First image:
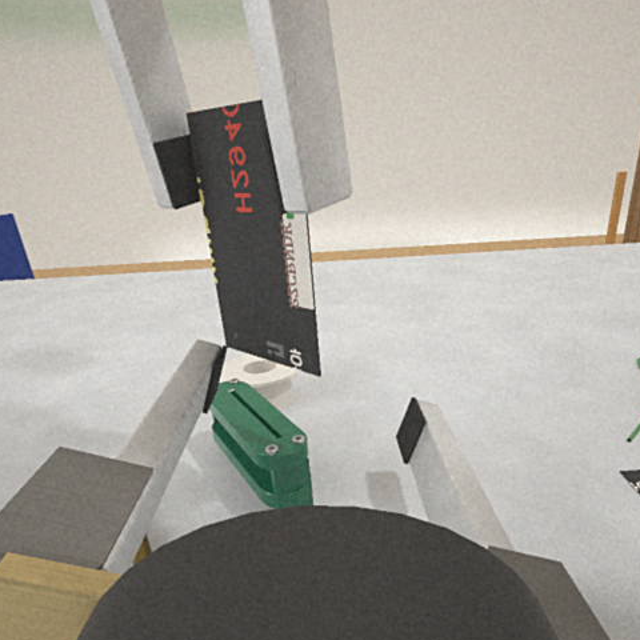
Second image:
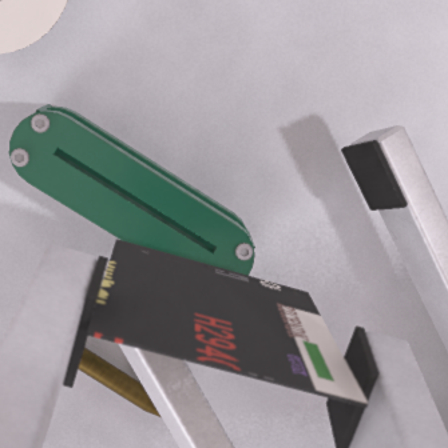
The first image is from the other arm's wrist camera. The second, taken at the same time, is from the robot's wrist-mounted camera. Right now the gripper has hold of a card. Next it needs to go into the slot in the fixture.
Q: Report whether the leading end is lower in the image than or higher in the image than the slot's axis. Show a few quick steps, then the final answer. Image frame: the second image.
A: Leading end at (213, 267), slot at (137, 202)
Gap along the axis ≈ 32.9 mm
Pushed straight in, it lands at (209, 243)
Its miss has a component of 42.3 px down in the image
Scale that way ≈ 3.28 px/mm
Offset = 42.3 / 3.28 = 12.9 mm
Answer: Lower

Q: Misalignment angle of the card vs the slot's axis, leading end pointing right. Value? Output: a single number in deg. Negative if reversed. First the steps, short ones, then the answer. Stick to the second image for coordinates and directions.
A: Leading end at (213, 267)
50 mm back along its center line: (221, 317)
If it were straight, that would be at (221, 317)
The difference has a component of 0.0 px left
At about 4.54 px/mm, that's 0.0 / 4.54 = 0.0 mm
Its back end leans asin(0.0 / 50) = 0° that way
Answer: 0

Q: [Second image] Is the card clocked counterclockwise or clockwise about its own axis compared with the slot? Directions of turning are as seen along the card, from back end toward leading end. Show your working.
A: Across its leading end, its midline runs from (120, 241) to (302, 292)
Matched to the slot, that would run from (131, 216) to (291, 315)
So it's rolled about 17° counterclockwise
Answer: Counterclockwise

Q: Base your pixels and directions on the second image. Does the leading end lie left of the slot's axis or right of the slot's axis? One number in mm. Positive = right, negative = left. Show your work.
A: Leading end at (213, 267), slot at (137, 202)
Gap along the axis ≈ 32.9 mm
Pushed straight in, it lands at (209, 243)
Its miss has a component of 71.2 px right
Scale that way ≈ 3.34 px/mm
Offset = 71.2 / 3.34 = 21.3 mm
Answer: +21.3
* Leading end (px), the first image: (269, 360)
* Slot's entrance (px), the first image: (253, 411)
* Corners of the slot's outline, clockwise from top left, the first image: (229, 391), (233, 389), (282, 436), (277, 438)
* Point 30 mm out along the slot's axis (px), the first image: (243, 349)
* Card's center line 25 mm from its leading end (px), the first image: (261, 297)
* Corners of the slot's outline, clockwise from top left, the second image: (57, 147), (216, 247), (212, 253), (53, 154)
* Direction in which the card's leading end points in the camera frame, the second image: [-0.08, -0.27, 0.96]
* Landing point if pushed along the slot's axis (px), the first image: (279, 433)

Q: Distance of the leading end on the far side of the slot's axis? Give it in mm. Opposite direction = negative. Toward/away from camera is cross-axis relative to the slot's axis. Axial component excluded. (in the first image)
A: -23.0

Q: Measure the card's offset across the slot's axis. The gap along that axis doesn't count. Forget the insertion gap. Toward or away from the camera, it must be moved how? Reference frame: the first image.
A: Away from the camera
